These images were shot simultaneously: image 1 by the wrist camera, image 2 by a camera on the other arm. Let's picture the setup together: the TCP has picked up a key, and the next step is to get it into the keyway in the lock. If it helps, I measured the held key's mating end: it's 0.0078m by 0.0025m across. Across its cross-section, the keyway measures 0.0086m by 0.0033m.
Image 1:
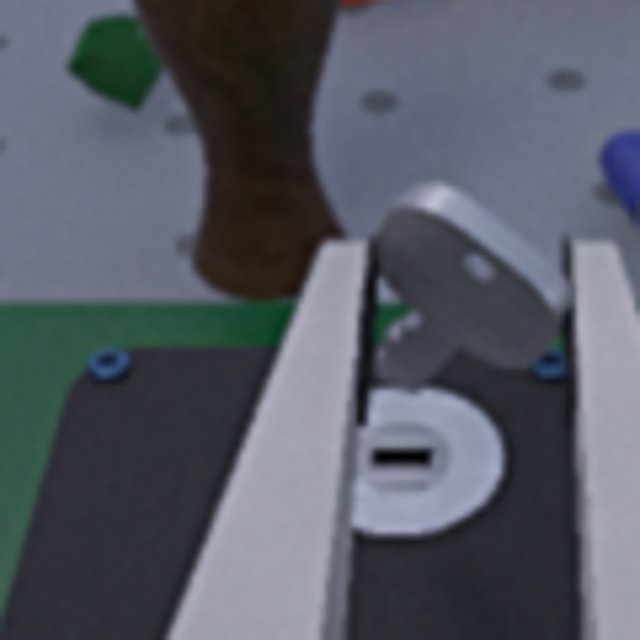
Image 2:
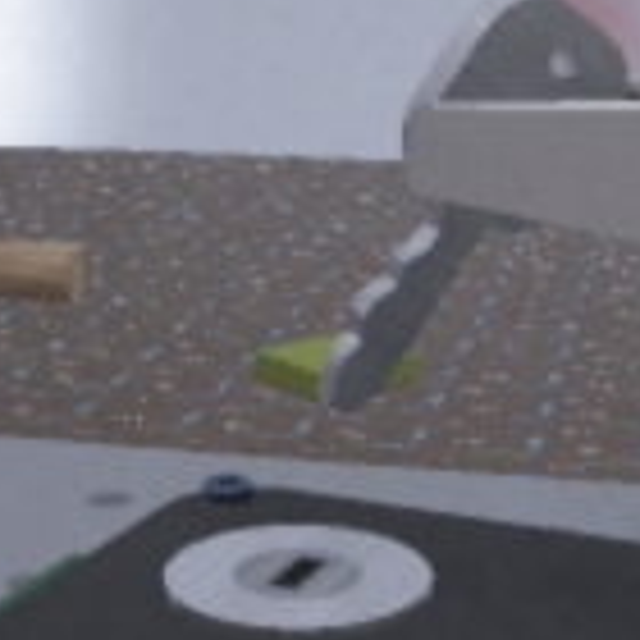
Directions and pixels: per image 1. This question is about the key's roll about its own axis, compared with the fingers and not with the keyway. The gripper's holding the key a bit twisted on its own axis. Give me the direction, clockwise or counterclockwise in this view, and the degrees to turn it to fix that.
Counterclockwise, 33.5°

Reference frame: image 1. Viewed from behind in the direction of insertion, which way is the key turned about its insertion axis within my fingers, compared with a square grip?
Clockwise

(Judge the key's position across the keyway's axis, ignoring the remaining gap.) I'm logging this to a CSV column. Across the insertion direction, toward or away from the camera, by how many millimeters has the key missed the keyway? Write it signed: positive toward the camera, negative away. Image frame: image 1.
3.7

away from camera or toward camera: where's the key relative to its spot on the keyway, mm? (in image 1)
toward camera, 3.7 mm

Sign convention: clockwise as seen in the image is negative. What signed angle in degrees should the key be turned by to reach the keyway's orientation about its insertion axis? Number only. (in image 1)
29.1

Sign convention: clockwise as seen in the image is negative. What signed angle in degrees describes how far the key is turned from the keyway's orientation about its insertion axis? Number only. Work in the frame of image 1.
-29.1

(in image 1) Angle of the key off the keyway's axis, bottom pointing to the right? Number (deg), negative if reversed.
-15.6

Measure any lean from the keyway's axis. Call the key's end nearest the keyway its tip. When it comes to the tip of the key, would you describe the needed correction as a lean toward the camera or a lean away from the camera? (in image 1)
Toward

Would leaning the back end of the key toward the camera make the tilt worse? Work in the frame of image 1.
Yes
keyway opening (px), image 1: (402, 457)
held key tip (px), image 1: (391, 376)
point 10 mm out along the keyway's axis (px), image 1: (399, 406)
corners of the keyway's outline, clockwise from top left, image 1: (372, 448), (433, 448), (432, 465), (370, 465)
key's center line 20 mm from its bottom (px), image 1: (433, 324)
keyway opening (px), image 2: (298, 573)
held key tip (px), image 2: (329, 404)
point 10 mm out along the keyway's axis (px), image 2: (297, 483)
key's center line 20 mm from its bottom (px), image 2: (437, 236)
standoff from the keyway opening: 19.0 mm
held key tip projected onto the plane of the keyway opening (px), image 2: (329, 580)
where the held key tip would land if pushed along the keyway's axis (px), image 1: (397, 477)
